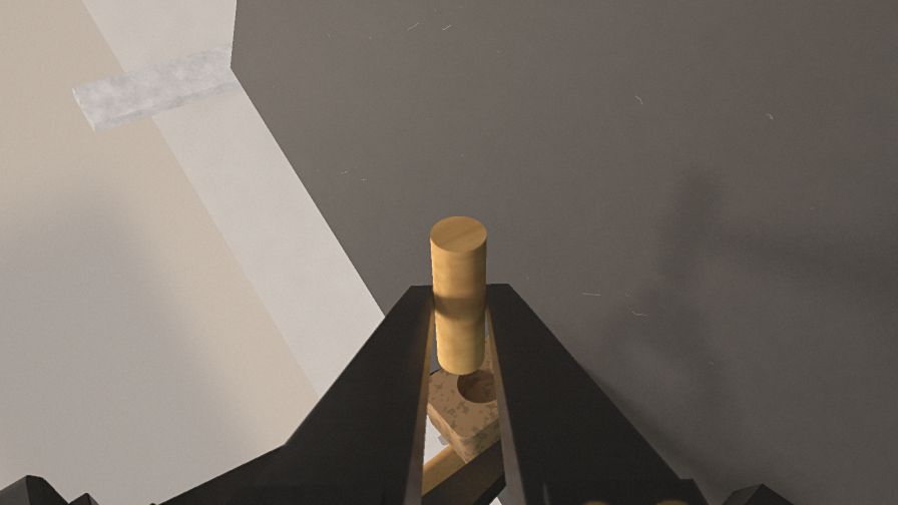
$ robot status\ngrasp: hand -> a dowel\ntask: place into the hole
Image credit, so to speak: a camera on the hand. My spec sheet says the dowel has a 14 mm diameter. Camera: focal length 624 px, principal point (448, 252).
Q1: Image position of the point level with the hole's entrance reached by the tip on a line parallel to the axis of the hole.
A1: (470, 386)
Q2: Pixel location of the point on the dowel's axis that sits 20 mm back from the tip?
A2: (460, 309)
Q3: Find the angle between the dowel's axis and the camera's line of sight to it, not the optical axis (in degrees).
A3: 39
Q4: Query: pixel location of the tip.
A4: (461, 355)
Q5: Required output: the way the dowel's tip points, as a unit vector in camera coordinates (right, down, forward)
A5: [0.03, 0.75, 0.66]
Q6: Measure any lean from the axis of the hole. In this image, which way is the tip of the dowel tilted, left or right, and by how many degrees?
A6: Left, 10 degrees
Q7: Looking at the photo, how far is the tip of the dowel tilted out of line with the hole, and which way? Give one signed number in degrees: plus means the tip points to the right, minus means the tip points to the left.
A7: -10°
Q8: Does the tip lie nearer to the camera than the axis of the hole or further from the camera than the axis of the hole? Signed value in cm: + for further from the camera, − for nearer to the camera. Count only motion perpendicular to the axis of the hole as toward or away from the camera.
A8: -0.08
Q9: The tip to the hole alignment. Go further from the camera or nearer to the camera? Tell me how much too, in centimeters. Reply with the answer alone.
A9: 0.08 cm further
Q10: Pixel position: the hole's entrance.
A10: (483, 380)
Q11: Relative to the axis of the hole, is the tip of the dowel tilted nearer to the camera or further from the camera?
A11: Further
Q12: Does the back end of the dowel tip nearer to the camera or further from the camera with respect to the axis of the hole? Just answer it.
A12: Nearer
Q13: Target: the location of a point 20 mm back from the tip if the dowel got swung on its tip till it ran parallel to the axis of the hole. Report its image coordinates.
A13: (447, 308)
